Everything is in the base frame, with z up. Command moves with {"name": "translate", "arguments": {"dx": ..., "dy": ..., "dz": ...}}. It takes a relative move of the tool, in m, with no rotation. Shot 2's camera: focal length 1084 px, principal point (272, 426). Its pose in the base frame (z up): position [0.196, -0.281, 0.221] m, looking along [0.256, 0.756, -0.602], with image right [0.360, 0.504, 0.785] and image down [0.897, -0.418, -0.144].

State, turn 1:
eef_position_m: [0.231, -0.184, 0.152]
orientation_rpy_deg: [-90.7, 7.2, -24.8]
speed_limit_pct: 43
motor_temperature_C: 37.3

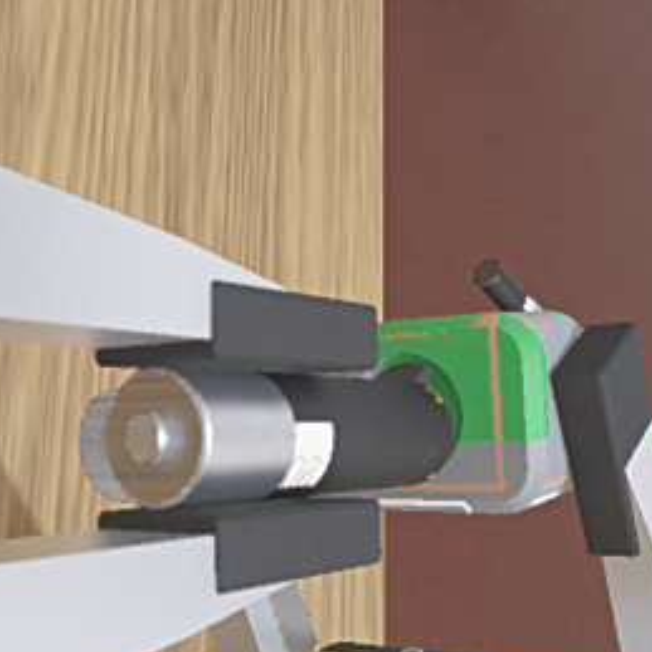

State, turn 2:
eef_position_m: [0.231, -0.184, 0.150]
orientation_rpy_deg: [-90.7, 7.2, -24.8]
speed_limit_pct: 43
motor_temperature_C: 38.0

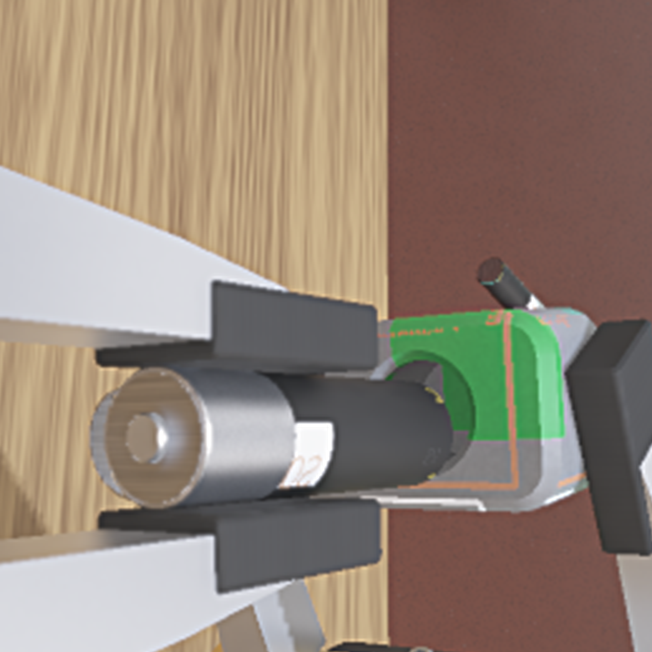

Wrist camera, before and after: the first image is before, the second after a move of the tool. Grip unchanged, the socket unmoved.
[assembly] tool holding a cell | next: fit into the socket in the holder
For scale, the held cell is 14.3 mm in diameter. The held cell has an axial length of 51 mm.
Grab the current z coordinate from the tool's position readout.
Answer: 0.150 m

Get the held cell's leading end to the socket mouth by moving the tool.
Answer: {"name": "translate", "arguments": {"dx": -0.001, "dy": 0.004, "dz": 0.000}}

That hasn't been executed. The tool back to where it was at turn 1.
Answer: {"name": "translate", "arguments": {"dx": 0.000, "dy": 0.000, "dz": 0.002}}
